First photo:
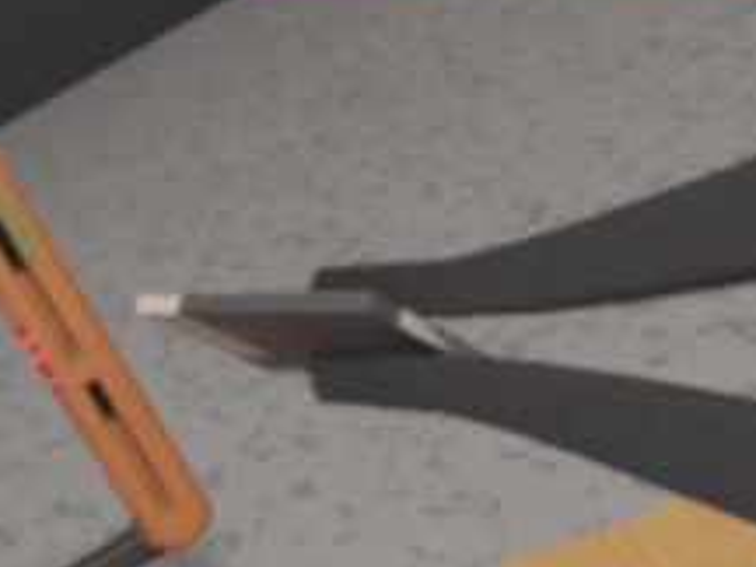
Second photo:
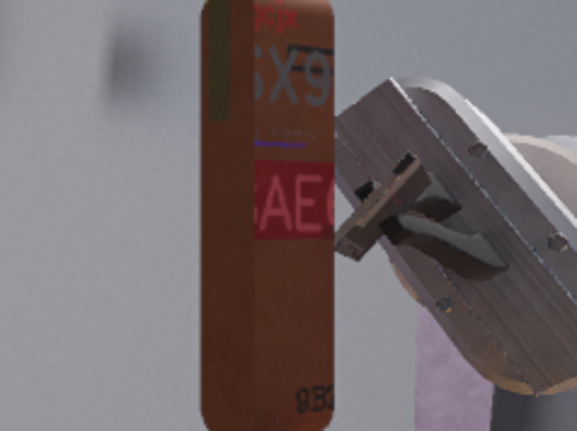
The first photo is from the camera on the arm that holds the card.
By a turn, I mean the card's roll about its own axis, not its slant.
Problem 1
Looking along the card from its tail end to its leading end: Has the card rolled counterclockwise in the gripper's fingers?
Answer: No
